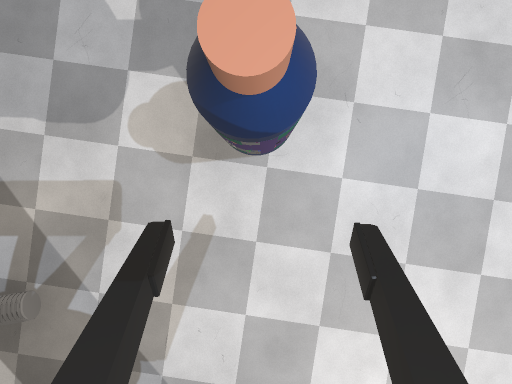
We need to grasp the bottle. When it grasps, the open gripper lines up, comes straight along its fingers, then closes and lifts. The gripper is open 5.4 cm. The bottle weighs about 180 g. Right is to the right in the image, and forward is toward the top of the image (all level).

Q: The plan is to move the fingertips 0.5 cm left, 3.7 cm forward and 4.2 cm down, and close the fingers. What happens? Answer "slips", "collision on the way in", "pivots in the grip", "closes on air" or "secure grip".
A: slips

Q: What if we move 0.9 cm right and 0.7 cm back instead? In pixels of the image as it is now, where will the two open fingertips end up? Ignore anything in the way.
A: [202, 253] and [380, 256]

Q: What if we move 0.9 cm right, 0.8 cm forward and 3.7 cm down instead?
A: [217, 198] and [350, 199]

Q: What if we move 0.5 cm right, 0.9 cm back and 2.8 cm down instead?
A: [204, 244] and [344, 246]

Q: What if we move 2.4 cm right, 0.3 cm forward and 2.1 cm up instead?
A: [248, 232] and [472, 235]

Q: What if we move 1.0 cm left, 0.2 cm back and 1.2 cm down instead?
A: [152, 230] and [311, 232]

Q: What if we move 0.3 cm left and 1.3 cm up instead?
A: [150, 237] and [353, 240]

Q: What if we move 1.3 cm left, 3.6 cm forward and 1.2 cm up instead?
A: [112, 103] and [316, 104]
